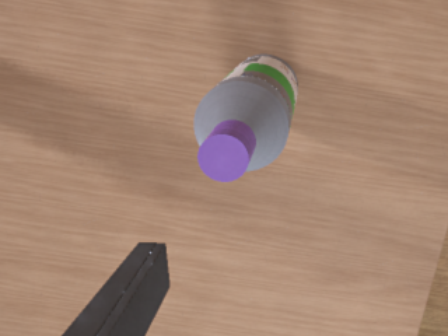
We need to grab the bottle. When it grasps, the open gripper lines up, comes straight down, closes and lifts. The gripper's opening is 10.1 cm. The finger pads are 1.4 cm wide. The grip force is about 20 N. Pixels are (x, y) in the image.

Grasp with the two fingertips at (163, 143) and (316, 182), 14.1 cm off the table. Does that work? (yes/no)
no
